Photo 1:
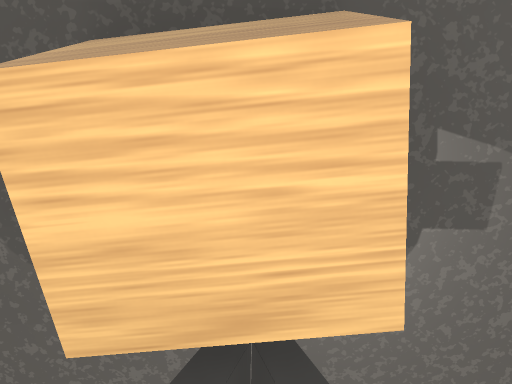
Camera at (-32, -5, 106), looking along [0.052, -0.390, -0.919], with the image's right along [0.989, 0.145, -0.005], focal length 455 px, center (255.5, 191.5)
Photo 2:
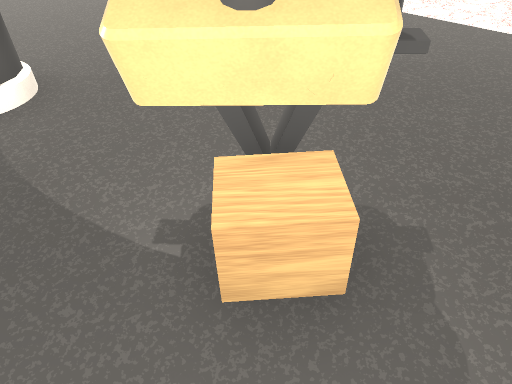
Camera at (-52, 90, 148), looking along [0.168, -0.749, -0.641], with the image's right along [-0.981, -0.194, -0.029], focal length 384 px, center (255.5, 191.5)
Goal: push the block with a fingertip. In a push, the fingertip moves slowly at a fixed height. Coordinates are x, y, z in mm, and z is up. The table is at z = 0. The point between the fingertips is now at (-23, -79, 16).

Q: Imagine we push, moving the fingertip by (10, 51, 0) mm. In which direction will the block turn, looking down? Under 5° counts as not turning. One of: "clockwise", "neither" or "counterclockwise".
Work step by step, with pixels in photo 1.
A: The push goes from (251, 328) to (337, 136).
In photo 1, it goes mostly up.
The center of mass is at (222, 162). Projected to the push's height, it's at (225, 150).
The push's line passes right of the center of mass.
Pushing up, right of the center of mass, turns it counterclockwise.
Answer: counterclockwise
